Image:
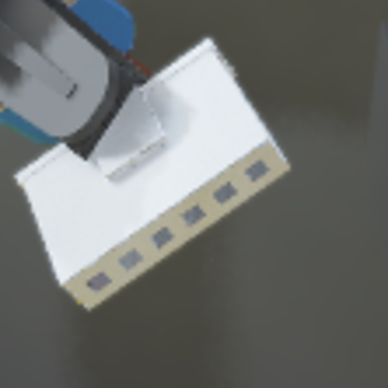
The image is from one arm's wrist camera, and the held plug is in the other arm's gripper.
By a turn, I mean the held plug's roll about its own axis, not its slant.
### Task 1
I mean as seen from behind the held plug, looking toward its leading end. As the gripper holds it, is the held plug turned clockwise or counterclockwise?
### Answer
Counterclockwise
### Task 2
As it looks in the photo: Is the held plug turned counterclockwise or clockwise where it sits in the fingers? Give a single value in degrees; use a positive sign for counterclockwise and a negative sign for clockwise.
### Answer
-14
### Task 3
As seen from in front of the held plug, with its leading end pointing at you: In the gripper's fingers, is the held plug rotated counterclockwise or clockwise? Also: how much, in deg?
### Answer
14° clockwise
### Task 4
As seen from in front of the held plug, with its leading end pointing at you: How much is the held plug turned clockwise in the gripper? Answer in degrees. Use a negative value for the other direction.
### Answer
14
